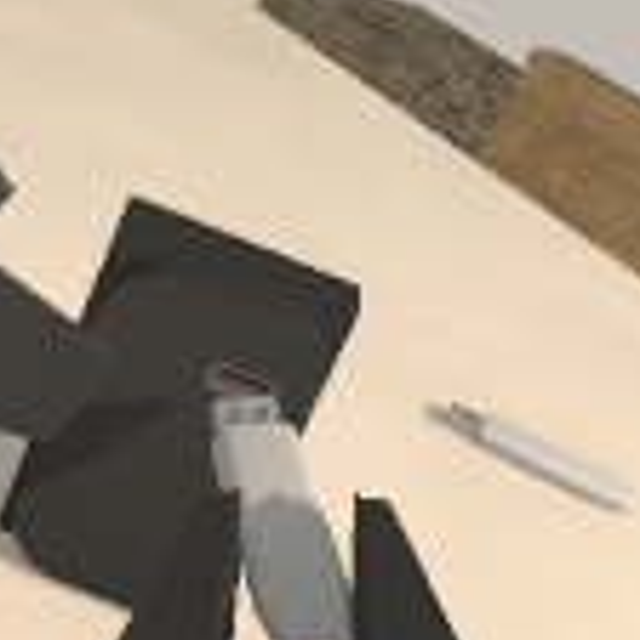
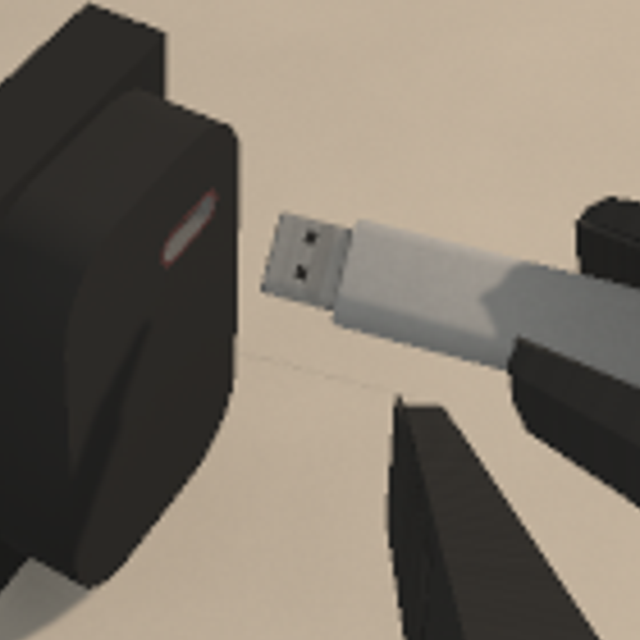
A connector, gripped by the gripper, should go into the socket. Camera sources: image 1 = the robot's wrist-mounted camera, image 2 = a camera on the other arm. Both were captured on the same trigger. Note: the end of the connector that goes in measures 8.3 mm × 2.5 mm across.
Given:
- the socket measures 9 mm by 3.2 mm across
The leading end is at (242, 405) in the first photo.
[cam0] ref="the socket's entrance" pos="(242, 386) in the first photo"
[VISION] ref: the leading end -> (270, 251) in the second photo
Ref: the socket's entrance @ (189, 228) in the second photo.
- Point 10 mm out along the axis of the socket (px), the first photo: (238, 420)
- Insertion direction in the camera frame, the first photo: [0.09, -0.28, 0.96]
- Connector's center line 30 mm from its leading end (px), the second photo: (593, 335)
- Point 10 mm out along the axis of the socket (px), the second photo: (280, 267)
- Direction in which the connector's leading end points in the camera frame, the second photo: [-0.95, -0.22, 0.22]
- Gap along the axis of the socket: 9 mm
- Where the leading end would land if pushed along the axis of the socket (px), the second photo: (188, 215)
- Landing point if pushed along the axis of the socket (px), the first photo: (246, 374)

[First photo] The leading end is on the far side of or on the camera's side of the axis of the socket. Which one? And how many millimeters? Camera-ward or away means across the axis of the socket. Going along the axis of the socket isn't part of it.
Camera's side, 2 mm

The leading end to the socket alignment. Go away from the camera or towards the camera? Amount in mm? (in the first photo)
Away, 2 mm

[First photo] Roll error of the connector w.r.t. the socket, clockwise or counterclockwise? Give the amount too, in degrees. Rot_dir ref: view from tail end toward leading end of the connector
Counterclockwise, 21°

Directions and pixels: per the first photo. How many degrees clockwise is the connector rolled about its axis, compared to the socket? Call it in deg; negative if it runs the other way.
-21

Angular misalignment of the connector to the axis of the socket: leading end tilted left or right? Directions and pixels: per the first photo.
Left

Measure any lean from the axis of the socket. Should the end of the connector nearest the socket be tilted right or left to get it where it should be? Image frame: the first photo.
right

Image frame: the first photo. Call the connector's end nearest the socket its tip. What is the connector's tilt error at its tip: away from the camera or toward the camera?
The tip is off by 10° toward the camera.

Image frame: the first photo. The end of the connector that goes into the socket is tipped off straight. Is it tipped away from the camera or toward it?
toward

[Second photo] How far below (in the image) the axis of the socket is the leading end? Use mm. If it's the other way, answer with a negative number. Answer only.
-1
